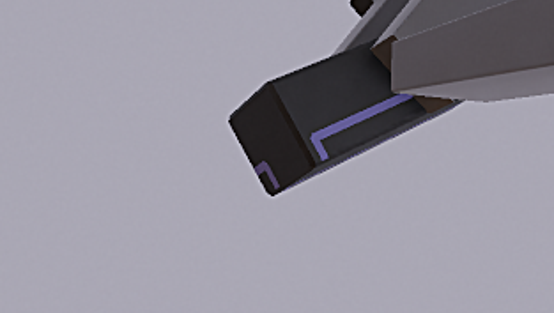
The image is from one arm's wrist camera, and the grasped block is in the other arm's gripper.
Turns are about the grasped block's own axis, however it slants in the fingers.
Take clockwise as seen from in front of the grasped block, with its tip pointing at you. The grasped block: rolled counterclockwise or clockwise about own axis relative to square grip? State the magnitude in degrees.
counterclockwise, 5°

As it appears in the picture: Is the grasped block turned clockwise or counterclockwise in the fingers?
counterclockwise
